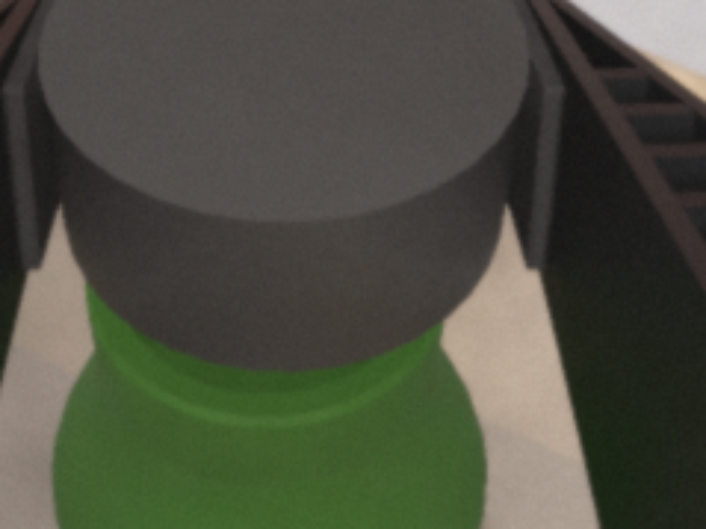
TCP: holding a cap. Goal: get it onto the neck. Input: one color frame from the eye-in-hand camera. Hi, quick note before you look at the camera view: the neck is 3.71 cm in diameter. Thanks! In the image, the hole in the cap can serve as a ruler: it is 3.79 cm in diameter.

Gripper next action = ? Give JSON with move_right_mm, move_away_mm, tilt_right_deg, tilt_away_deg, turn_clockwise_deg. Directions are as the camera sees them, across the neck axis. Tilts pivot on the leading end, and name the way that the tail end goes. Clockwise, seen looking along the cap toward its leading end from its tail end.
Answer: {"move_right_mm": -1.7, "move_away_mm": 2.4, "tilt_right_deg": 0, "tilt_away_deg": 0, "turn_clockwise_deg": 0}
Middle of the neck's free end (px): x=266, y=270
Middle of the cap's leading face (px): x=283, y=193
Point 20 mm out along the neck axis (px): x=264, y=130
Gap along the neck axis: 14.1 mm
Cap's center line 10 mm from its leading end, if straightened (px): x=283, y=116
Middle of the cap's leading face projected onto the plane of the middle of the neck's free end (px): x=283, y=288
